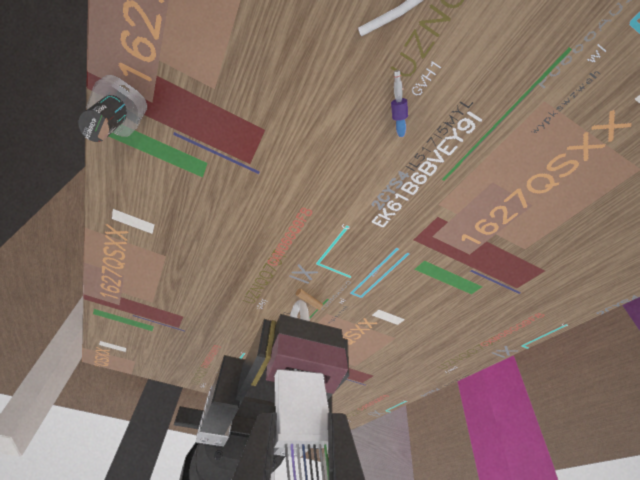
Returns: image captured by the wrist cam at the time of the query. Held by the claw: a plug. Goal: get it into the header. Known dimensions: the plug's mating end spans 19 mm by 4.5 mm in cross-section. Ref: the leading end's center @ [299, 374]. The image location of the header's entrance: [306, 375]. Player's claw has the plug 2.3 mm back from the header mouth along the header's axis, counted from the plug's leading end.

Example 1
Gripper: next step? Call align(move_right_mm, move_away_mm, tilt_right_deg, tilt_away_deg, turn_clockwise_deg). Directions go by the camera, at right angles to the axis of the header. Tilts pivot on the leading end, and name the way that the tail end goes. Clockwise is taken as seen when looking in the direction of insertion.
align(3.2, 3.5, -5, -7, 1)

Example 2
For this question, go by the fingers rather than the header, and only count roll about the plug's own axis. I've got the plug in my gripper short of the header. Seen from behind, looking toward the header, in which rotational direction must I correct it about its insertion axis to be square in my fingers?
Counter-clockwise

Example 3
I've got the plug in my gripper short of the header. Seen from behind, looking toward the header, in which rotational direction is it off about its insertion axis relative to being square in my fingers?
Clockwise
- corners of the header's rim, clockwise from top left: [286, 366], [331, 376], [326, 384], [282, 374]
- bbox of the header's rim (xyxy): [282, 366, 331, 384]
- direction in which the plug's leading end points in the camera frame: [-0.14, -0.58, 0.80]
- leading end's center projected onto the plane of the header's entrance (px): [299, 369]
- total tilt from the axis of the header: 9°
